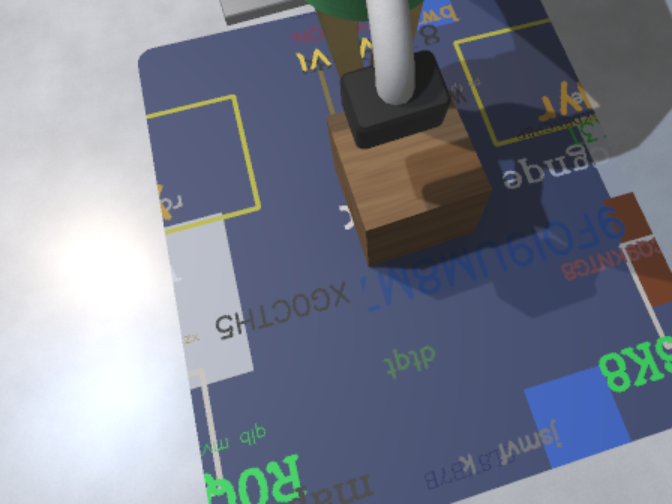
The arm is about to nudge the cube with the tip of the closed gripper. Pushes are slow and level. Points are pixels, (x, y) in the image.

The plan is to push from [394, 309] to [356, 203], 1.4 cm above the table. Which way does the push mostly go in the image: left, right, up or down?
up

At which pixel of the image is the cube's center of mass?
[405, 177]

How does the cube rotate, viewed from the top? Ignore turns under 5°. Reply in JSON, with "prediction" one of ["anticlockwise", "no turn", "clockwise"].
{"prediction": "clockwise"}
